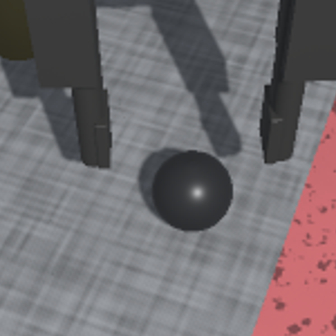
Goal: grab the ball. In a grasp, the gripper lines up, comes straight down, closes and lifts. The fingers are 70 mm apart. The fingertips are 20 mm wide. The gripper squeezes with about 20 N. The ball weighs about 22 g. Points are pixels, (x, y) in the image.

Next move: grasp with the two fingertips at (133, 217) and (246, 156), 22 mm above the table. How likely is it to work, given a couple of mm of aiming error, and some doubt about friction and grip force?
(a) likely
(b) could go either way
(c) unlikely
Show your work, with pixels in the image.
Way in: clear.
The fingers overlap it by 19 mm from their tips.
Width at the pads: 40 mm
Once gripped, the pads press on it about 10° from head-on.
Weight: about 22 g
Center of mass: (192, 191), 2 mm horizontally from the middle of where it's gripped
The pads can hold that.
Answer: a
